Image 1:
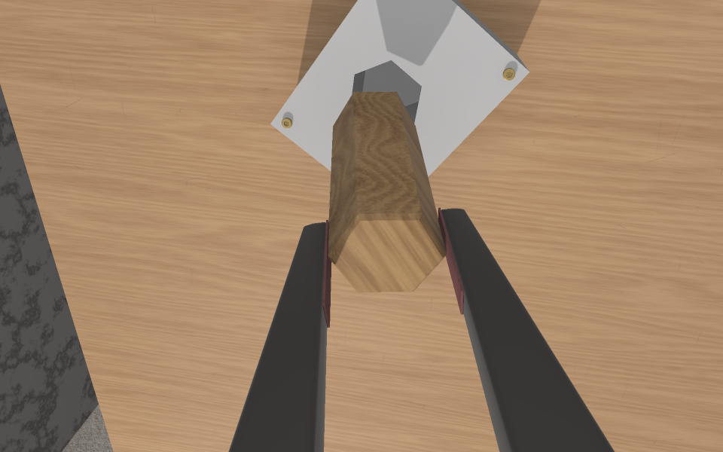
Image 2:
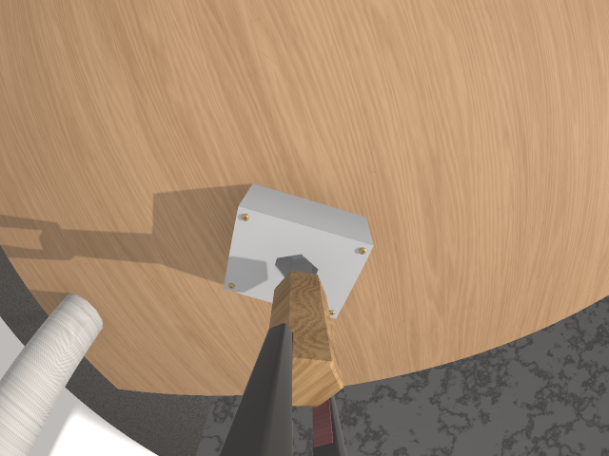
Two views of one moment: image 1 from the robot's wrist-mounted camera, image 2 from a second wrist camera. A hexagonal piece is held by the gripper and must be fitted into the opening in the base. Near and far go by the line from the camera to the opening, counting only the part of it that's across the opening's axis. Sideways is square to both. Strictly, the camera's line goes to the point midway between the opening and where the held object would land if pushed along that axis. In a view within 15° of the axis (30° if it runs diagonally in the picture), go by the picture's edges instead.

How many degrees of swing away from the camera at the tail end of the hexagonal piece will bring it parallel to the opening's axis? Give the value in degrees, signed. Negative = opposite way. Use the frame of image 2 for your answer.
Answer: 13.2
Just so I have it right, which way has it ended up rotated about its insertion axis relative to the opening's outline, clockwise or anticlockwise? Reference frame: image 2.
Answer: Clockwise
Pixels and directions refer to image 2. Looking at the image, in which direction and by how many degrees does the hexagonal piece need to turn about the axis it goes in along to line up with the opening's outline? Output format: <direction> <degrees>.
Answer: counterclockwise 23.1
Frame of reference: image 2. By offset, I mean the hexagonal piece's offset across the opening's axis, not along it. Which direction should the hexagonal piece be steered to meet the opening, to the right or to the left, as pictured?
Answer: It should be steered to the left.
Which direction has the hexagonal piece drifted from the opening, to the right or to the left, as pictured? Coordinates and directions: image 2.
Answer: It has drifted to the right.
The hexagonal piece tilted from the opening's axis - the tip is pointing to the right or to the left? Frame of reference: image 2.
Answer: left
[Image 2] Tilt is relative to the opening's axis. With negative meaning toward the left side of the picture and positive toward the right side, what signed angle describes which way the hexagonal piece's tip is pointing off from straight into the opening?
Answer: -3.6°
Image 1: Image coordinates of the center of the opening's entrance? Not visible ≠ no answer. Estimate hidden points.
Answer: (384,99)
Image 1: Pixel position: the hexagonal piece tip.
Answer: (374,124)
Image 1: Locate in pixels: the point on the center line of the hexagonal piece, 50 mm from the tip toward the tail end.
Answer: (381,199)
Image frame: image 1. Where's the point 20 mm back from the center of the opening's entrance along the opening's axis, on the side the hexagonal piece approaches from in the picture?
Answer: (379,113)
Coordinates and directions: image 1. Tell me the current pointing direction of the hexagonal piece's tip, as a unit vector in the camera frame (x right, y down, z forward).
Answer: [-0.03, -0.62, 0.79]
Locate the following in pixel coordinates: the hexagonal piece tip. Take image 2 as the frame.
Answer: (300,291)
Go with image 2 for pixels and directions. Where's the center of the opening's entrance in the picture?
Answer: (294,273)
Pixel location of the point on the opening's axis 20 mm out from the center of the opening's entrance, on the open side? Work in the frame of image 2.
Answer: (291,293)
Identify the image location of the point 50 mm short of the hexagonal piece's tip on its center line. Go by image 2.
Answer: (302,343)
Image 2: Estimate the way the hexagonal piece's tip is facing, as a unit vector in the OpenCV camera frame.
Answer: [-0.02, -0.28, 0.96]
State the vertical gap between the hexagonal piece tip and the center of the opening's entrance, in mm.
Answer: 18.2 mm
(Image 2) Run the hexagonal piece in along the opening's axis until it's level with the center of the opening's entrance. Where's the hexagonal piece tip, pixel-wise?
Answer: (302,273)
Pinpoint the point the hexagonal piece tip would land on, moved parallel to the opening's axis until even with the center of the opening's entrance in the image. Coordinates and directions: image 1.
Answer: (379,111)
